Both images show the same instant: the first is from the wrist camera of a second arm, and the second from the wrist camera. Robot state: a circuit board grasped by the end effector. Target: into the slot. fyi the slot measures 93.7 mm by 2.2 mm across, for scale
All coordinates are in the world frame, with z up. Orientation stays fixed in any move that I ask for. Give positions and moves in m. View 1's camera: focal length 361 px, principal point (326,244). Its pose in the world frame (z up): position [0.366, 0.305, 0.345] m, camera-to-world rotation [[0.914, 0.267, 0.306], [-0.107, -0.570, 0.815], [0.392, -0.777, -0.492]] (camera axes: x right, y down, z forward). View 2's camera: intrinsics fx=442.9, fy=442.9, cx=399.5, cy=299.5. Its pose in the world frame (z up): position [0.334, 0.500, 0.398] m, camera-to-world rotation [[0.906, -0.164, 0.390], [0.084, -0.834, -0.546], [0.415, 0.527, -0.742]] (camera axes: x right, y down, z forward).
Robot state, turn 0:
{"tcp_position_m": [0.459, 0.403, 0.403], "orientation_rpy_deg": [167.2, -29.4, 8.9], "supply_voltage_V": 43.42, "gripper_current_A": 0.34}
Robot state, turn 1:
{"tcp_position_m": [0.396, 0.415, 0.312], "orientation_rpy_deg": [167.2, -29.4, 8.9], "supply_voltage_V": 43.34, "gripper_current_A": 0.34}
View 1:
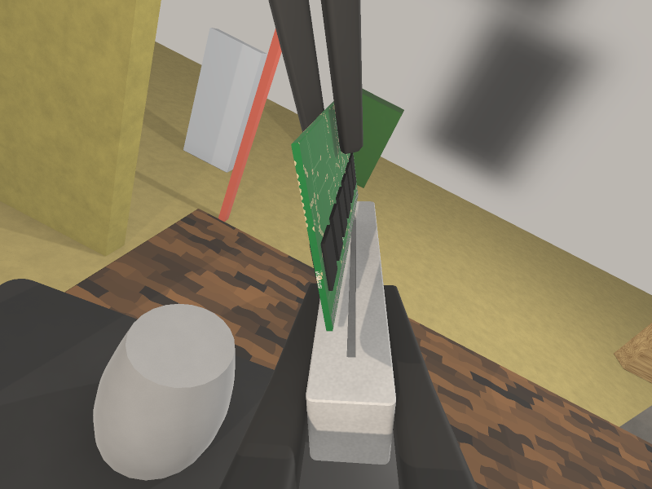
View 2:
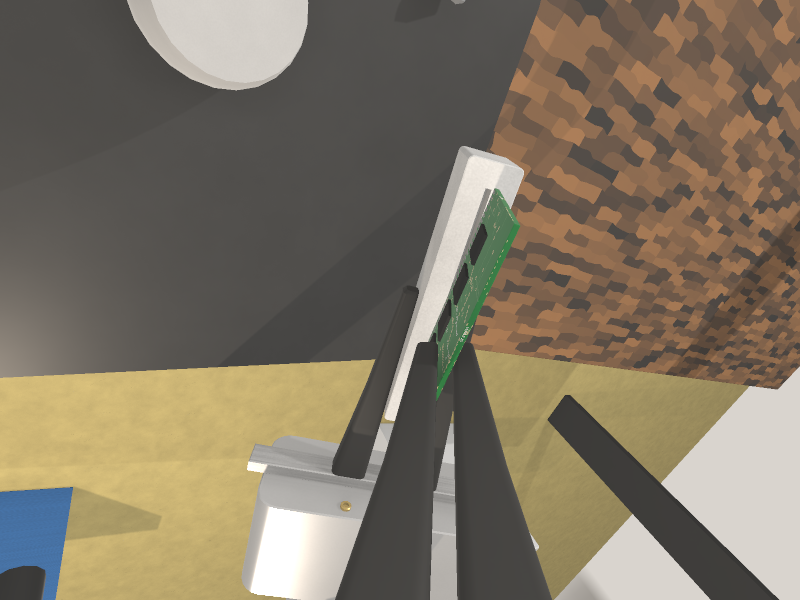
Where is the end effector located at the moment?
[0.396, 0.415, 0.312]
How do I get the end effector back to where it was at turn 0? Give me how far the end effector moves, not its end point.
[0.063, -0.012, 0.091]
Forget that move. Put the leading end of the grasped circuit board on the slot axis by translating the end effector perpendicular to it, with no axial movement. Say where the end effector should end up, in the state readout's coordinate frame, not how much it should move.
[0.398, 0.413, 0.313]
